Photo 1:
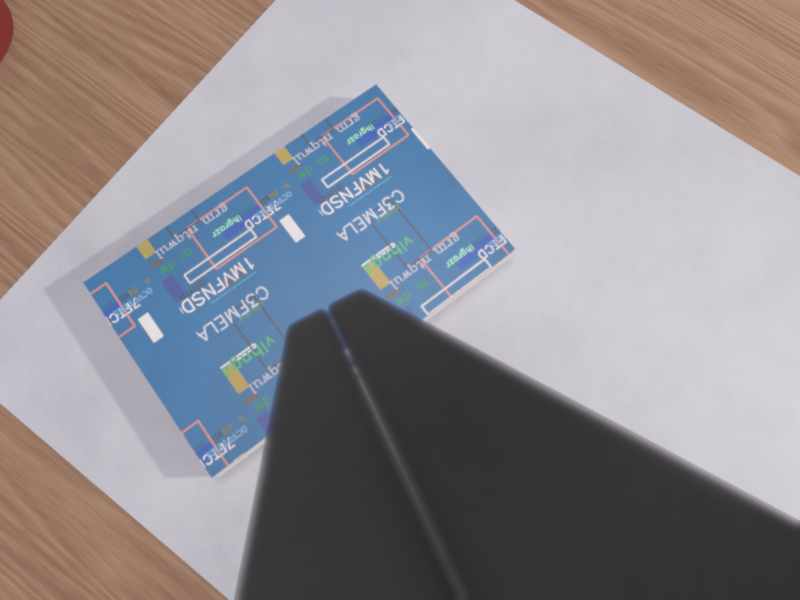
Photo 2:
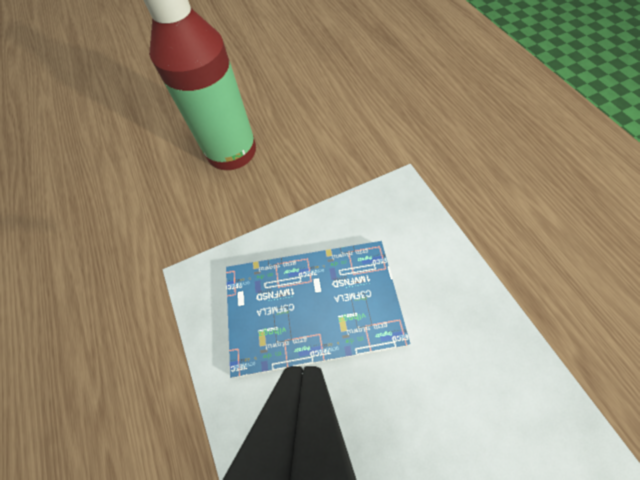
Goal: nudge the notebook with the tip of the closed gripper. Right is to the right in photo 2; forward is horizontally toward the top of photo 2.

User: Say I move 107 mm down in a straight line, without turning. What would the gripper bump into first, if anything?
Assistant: Nothing
